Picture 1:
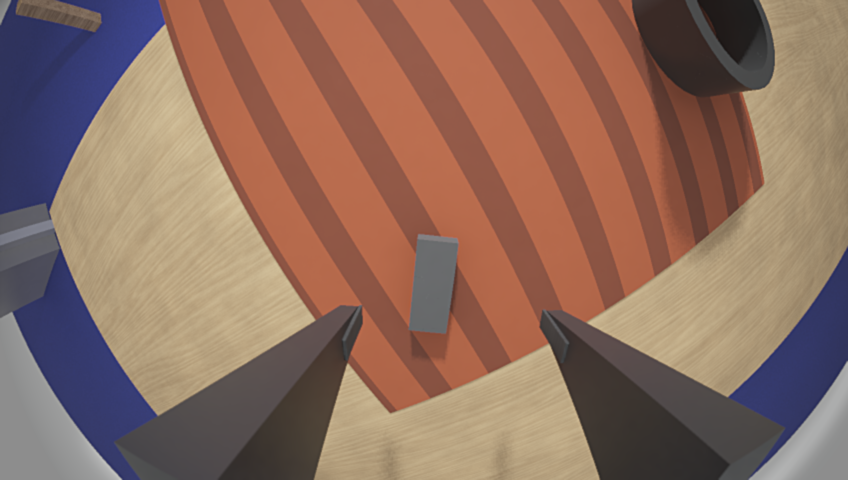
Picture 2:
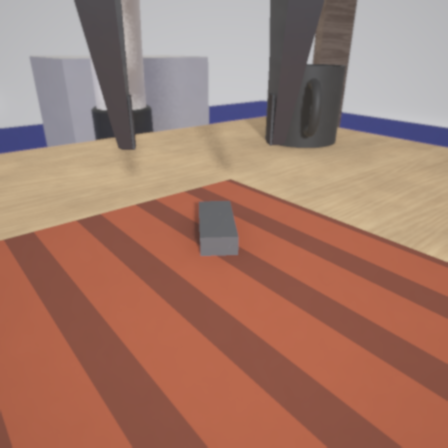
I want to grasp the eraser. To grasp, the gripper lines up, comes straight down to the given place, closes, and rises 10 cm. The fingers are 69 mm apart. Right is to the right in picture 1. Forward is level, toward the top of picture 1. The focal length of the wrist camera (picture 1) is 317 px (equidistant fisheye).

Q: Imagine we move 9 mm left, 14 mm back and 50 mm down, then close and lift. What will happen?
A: It's held firmly, and lifts cleanly.
